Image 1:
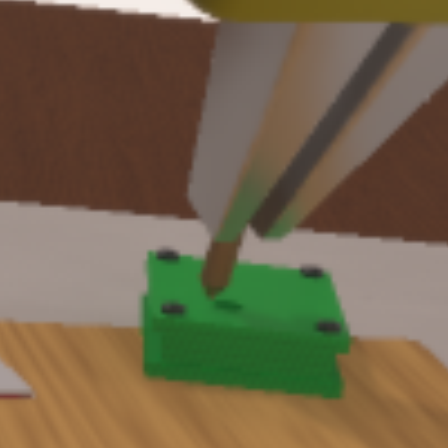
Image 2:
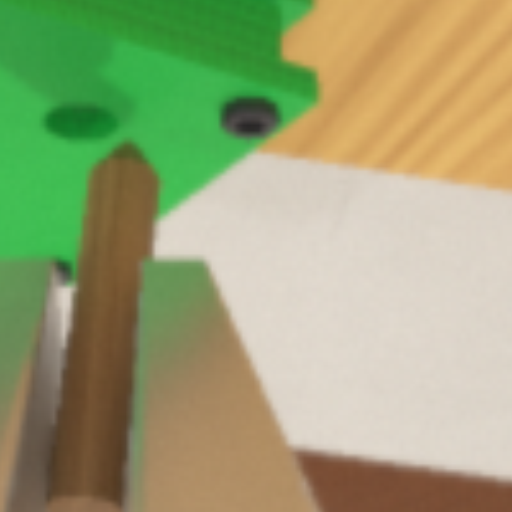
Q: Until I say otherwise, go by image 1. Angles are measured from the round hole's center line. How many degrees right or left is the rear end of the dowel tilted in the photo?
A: 8° right.
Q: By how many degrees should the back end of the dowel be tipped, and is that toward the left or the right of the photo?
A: 8°, toward the left.
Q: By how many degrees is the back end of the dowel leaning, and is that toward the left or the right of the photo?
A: 8°, toward the right.
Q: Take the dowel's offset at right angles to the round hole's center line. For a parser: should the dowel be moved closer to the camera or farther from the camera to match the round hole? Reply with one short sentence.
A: It should be moved farther from the camera.
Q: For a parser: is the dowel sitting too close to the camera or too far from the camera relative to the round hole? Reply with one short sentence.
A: It is too close to the camera.
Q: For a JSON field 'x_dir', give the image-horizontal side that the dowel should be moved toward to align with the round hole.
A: right
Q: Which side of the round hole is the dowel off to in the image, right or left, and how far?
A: Left, 5.0 mm
